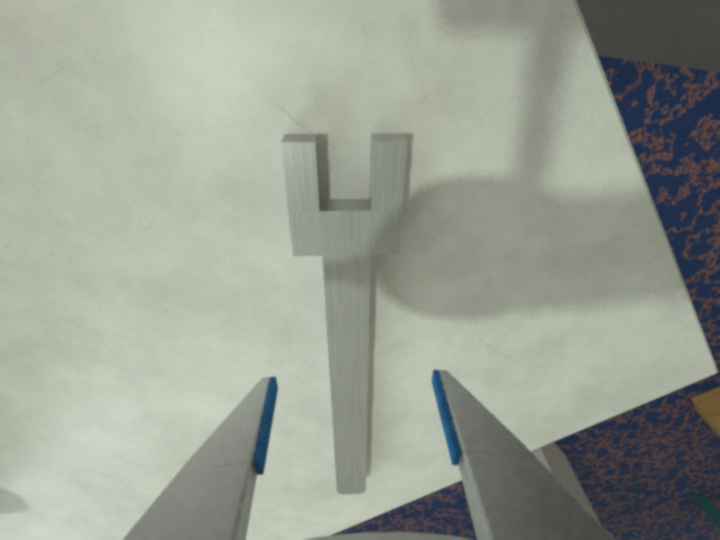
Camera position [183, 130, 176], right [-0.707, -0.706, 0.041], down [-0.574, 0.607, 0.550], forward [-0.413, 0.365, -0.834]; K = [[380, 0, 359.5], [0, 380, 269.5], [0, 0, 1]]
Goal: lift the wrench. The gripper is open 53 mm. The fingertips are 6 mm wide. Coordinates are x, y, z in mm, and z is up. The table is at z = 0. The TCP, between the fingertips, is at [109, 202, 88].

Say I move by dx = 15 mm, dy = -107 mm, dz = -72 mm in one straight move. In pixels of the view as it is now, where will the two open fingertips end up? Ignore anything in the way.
[448, 72] and [585, 69]

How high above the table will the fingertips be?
15 mm

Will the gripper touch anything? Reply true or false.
false
